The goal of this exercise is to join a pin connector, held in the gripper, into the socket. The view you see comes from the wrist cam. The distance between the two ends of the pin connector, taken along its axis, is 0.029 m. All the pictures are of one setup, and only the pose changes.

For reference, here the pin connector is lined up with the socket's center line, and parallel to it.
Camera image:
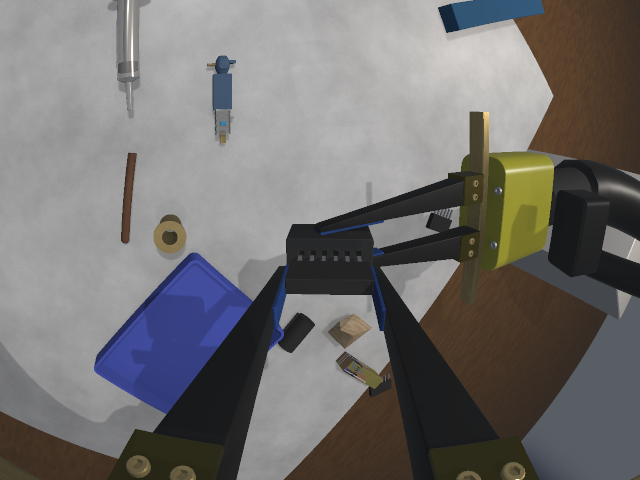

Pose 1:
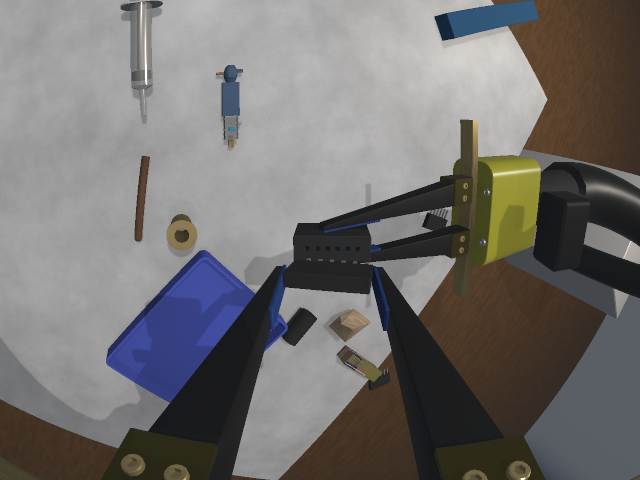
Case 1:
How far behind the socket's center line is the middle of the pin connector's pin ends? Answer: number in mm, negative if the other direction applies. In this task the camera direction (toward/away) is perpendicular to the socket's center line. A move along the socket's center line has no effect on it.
-3
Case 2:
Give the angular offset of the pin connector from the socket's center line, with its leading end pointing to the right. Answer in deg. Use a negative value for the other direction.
10
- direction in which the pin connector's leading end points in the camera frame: [0.20, -0.20, 0.96]
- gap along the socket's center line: 23 mm
